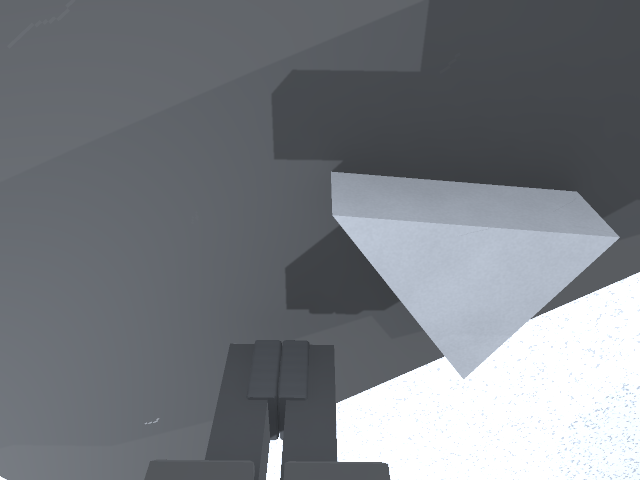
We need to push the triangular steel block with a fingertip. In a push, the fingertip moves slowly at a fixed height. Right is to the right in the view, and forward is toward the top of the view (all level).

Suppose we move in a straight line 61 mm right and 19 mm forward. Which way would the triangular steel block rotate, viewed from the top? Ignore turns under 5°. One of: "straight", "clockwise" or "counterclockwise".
counterclockwise

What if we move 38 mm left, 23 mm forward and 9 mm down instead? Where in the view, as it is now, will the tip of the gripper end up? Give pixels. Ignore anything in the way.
(151, 281)

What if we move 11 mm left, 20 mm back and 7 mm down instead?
(254, 387)

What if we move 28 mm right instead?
(376, 362)

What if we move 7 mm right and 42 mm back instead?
(308, 445)
